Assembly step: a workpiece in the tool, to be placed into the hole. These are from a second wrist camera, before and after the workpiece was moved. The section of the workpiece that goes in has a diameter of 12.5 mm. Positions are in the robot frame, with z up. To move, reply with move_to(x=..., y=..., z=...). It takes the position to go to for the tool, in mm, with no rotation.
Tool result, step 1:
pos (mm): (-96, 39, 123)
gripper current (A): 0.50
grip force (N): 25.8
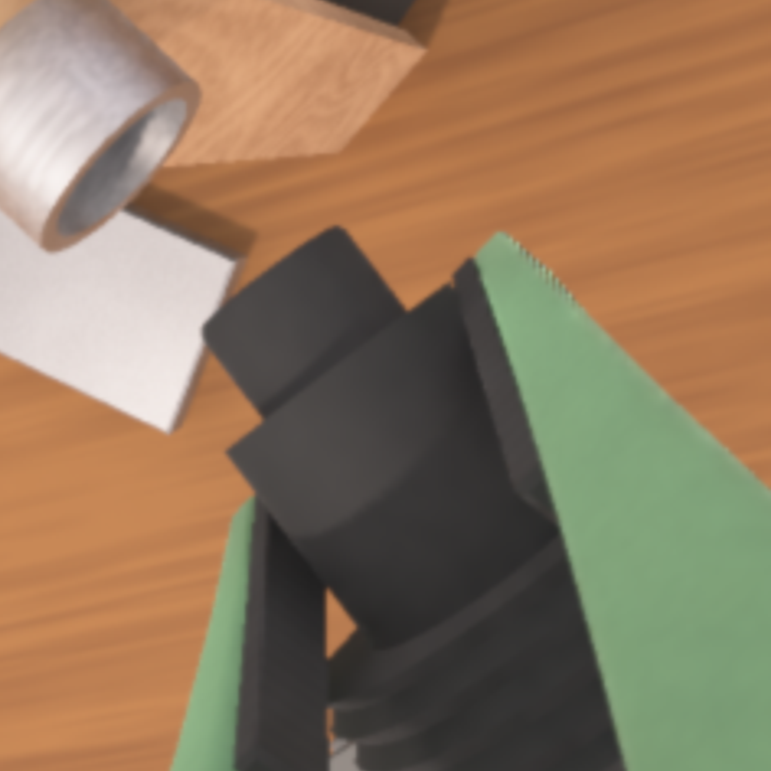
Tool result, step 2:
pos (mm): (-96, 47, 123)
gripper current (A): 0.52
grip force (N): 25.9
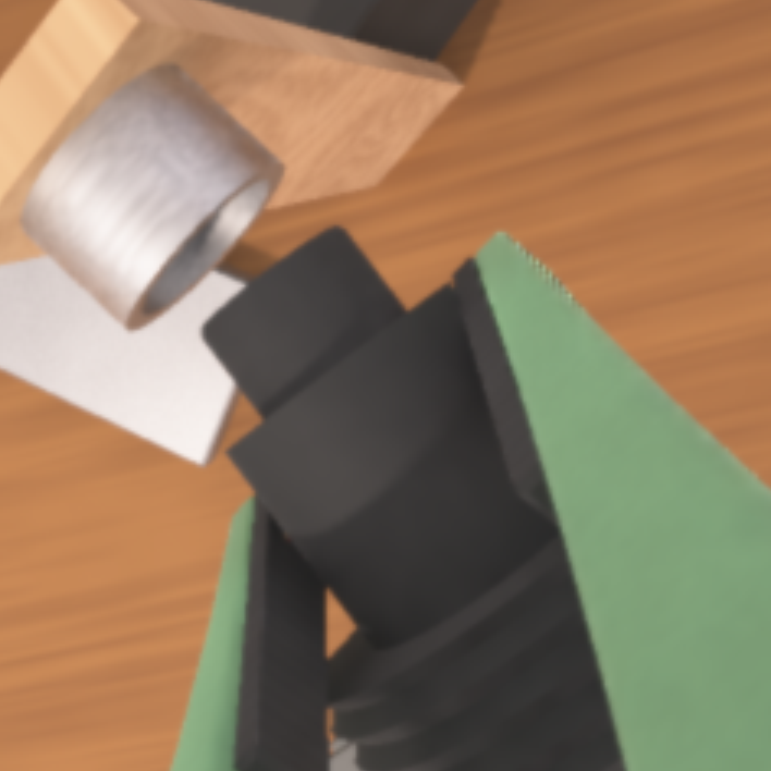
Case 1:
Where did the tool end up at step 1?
(-96, 39, 123)
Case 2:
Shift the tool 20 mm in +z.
move_to(x=-96, y=47, z=143)
